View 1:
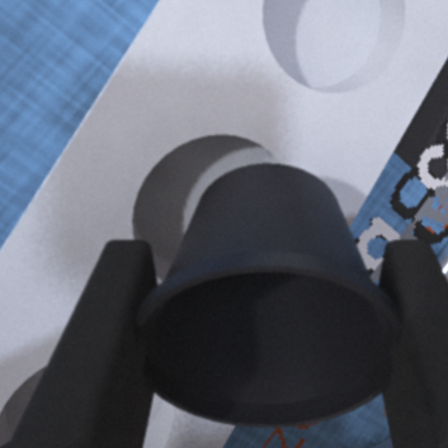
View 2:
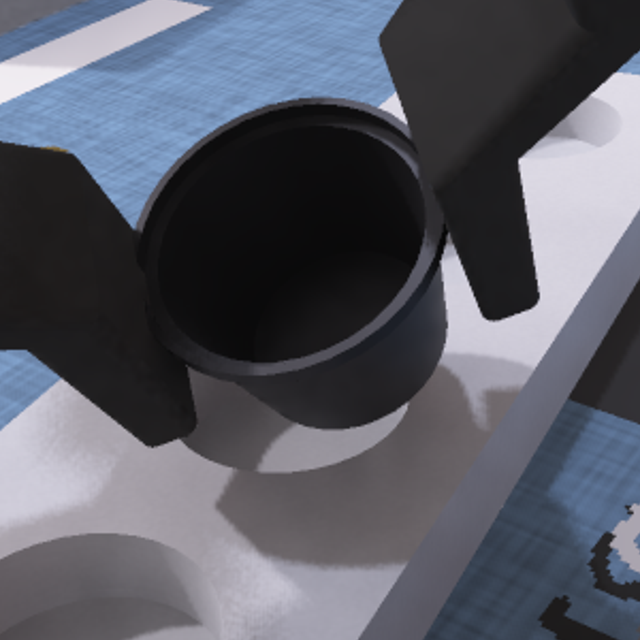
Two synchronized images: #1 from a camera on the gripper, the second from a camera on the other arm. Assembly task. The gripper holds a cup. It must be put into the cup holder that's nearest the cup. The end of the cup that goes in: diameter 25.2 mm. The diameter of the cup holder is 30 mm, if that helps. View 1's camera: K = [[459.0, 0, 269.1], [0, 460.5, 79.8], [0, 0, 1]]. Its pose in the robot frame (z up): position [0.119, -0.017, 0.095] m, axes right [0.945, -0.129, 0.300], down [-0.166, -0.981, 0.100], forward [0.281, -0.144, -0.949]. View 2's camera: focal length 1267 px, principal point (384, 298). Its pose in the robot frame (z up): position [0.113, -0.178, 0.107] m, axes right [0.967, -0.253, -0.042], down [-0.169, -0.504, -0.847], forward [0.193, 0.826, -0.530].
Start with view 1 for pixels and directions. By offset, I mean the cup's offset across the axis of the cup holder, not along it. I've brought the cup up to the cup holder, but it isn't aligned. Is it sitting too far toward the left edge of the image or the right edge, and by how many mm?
The right edge, 7.6 mm

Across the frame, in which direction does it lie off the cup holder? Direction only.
right

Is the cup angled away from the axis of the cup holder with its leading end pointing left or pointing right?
Right

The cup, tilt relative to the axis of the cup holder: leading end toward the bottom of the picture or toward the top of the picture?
Up

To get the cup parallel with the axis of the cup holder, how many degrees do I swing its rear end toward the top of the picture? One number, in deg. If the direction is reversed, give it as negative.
23

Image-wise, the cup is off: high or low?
High

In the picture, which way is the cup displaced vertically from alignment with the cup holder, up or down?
Up
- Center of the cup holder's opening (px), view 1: (217, 214)
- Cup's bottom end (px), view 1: (268, 219)
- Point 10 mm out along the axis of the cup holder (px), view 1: (229, 238)
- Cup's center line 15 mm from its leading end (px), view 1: (268, 297)
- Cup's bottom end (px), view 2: (346, 335)
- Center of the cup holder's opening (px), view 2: (289, 394)
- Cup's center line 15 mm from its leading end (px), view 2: (308, 270)
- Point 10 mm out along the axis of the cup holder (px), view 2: (282, 326)
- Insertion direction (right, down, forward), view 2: [0.04, 0.85, 0.53]
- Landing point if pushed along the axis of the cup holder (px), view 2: (349, 383)
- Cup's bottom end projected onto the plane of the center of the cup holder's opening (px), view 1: (257, 205)
